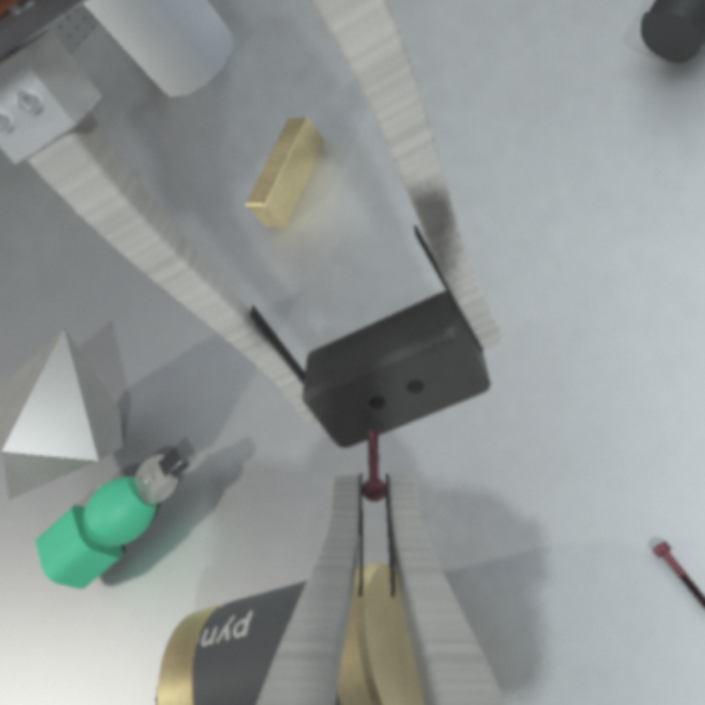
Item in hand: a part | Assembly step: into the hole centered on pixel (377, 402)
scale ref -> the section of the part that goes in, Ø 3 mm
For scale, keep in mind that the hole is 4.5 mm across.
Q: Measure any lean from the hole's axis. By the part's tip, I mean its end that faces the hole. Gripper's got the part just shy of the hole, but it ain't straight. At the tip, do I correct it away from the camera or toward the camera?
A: Toward
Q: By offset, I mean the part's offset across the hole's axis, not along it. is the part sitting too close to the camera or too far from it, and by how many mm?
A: too far from the camera, 10.9 mm
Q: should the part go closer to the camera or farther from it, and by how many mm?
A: closer to the camera, 10.9 mm
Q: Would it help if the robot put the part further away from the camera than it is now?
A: No
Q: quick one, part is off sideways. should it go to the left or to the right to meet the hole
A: to the right
